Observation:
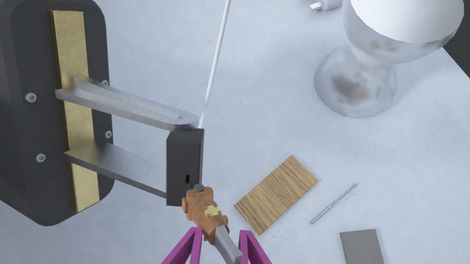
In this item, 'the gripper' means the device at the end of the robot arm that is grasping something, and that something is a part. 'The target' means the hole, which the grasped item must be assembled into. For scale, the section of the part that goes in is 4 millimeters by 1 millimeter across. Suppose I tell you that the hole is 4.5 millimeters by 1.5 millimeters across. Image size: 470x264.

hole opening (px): [187, 179]
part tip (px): [189, 187]
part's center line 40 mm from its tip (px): [232, 257]
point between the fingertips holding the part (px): [220, 236]
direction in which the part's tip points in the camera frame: [-0.46, -0.42, 0.78]
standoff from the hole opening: 3.2 mm
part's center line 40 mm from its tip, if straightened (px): [171, 257]
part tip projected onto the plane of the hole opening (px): [190, 183]

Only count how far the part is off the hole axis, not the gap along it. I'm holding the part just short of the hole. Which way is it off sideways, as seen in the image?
Right.

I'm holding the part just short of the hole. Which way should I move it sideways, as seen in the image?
Left.

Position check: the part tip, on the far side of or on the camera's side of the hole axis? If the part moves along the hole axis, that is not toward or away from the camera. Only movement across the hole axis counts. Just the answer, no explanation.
far side

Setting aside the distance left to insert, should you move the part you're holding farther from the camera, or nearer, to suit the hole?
Nearer

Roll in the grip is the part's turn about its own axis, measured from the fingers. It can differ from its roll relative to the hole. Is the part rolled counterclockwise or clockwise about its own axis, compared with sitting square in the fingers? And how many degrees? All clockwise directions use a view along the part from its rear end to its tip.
Unclear from this view: somewhere between 16.0° clockwise and 13.0° counterclockwise. I'd look again from closer, or from another side.

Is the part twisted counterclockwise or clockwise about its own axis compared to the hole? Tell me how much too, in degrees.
Can't tell exactly from this view: probably between 10.0° clockwise and 19.0° counterclockwise. A closer look or another angle would help.

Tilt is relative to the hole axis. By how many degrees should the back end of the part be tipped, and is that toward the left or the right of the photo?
27.8°, toward the left.

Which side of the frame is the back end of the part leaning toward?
Right
